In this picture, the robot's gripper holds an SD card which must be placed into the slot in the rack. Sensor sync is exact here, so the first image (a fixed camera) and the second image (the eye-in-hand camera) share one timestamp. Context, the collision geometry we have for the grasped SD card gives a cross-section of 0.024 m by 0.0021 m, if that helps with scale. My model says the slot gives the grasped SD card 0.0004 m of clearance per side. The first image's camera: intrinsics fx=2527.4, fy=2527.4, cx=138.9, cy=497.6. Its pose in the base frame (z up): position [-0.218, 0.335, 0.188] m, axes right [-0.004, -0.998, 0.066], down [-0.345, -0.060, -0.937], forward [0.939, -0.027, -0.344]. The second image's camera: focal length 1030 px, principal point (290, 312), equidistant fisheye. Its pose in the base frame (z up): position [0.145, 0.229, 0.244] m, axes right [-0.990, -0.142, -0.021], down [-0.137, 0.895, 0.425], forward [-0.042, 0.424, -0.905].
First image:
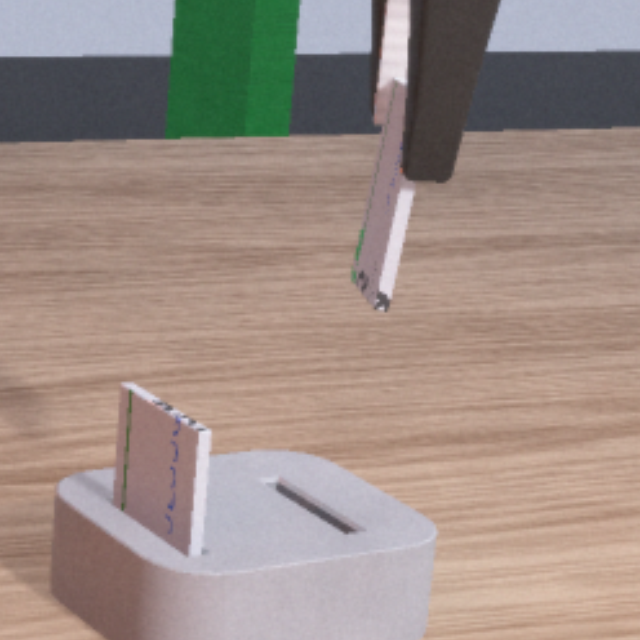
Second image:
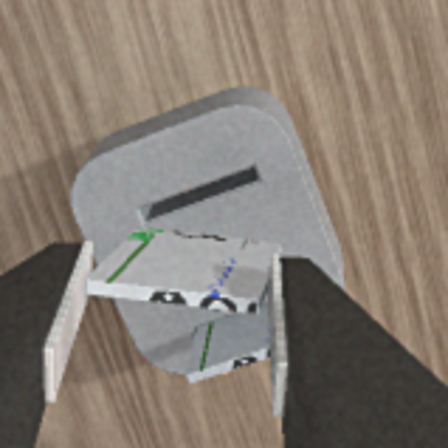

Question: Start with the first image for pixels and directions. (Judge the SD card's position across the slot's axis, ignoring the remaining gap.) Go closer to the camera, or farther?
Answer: Farther.

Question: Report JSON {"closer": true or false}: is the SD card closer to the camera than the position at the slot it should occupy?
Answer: {"closer": true}

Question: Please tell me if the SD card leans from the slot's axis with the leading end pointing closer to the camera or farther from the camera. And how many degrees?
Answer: 6 degrees closer

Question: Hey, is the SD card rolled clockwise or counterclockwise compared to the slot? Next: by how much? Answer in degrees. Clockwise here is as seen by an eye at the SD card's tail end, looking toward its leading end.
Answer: 26 degrees clockwise

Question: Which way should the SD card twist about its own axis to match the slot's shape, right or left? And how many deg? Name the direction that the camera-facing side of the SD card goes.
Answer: 26 degrees right

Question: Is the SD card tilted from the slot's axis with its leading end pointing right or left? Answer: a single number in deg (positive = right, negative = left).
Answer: -6

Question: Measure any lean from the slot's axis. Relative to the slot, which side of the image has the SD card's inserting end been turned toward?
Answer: Left

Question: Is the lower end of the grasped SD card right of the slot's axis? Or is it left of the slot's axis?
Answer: Right

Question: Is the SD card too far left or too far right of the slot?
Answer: right

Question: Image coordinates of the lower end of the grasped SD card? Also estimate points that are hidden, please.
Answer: (368, 295)

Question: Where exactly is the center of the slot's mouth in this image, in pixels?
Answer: (311, 504)

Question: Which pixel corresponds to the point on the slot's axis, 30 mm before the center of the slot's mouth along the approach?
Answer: (328, 322)

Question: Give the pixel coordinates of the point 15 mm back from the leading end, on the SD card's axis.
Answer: (389, 198)

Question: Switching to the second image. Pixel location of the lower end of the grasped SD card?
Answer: (209, 241)

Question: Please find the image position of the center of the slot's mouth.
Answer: (198, 195)

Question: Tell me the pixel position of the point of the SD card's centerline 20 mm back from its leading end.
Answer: (186, 273)

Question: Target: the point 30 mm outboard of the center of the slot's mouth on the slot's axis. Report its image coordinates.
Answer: (180, 252)

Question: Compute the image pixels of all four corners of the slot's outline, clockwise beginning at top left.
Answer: (138, 210), (253, 167), (259, 180), (144, 222)

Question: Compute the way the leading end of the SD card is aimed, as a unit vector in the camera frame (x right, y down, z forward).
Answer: [0.09, -0.30, 0.95]

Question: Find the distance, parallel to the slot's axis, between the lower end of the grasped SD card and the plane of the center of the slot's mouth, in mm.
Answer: 36.1 mm

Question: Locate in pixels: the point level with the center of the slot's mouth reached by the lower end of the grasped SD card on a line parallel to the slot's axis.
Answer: (227, 174)

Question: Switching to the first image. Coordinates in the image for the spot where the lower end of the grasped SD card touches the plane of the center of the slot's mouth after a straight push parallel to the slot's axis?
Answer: (346, 517)

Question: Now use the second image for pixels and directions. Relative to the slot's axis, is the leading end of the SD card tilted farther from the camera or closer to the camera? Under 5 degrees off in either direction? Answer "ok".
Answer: Farther

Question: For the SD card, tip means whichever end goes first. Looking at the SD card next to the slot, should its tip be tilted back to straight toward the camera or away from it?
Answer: Its tip should be tilted back toward the camera.

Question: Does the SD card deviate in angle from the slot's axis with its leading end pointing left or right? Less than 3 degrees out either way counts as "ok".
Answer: Right
